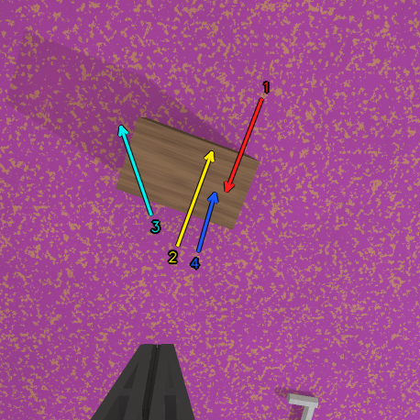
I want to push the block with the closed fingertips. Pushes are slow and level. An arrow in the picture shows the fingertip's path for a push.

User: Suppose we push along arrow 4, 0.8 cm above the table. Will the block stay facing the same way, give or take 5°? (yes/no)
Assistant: no
